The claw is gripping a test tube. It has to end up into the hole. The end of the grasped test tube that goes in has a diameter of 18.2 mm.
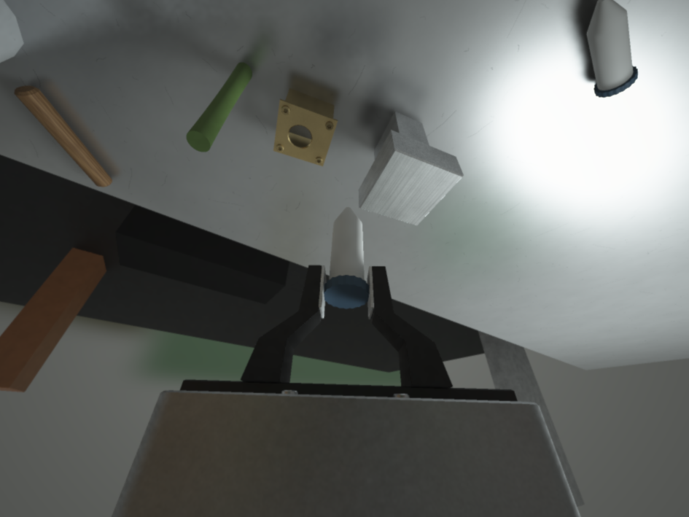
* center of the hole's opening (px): [300, 137]
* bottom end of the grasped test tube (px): [348, 209]
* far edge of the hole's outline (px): [299, 147]
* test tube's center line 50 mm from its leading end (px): [346, 268]
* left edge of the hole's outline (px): [288, 135]
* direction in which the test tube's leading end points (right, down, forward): [0.04, -0.76, 0.65]
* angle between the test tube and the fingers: 6°
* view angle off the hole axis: 30°
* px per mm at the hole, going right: 1.2
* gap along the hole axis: 87.6 mm
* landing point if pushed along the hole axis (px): [349, 138]
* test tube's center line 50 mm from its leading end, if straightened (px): [347, 273]
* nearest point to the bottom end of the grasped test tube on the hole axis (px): [284, 207]
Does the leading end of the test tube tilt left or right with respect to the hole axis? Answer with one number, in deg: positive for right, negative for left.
1
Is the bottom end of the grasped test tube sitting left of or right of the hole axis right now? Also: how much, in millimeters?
right, 42.2 mm
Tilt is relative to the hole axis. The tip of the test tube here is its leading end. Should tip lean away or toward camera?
toward
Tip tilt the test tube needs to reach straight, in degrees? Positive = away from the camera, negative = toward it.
-5°
